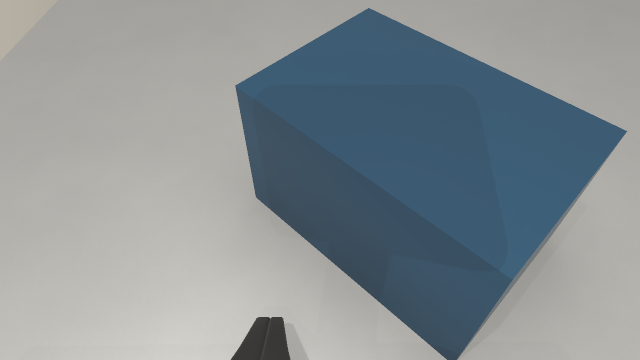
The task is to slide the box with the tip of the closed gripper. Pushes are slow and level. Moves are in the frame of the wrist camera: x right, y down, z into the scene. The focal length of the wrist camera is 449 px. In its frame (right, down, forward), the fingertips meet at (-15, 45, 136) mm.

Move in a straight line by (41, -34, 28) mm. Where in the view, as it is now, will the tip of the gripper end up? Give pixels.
(392, 210)

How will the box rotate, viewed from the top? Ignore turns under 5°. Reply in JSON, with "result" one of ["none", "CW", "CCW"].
{"result": "none"}

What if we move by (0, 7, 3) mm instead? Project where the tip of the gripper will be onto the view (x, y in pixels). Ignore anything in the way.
(271, 347)

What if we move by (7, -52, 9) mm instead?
(296, 155)

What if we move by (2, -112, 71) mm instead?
(291, 33)

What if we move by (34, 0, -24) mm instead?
(395, 359)
